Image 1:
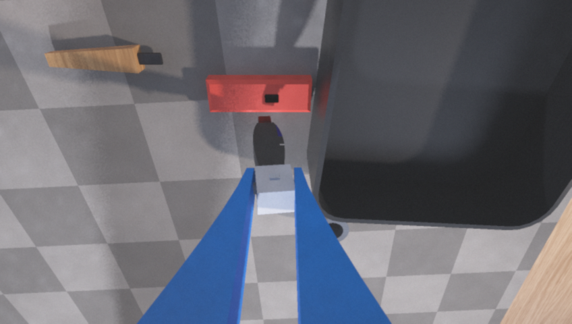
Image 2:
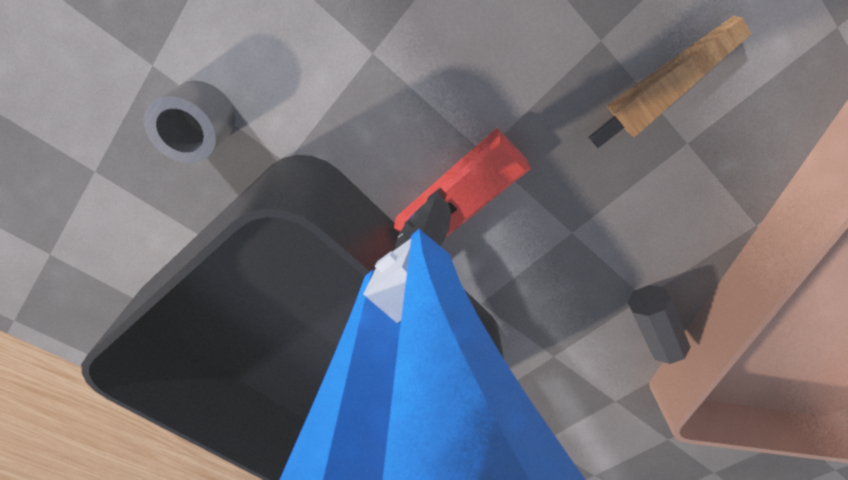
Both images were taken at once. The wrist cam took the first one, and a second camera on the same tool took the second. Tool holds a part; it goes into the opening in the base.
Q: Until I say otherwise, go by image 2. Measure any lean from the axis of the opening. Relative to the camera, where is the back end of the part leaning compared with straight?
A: Toward the camera

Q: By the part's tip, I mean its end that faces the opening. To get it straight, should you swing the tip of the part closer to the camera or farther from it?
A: closer

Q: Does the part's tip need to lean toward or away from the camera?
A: It needs to lean toward the camera.

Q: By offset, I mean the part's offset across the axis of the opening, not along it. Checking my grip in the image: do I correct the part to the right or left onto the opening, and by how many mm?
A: Right, 2.7 mm

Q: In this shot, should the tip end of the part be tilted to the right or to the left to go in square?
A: It should be tilted to the left.

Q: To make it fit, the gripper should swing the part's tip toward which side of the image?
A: Left

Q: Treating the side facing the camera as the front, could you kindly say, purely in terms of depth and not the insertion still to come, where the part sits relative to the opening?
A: In front of it

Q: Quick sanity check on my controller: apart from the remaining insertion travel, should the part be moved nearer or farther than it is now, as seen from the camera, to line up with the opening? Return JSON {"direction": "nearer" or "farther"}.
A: {"direction": "farther"}

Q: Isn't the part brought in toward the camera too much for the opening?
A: Yes
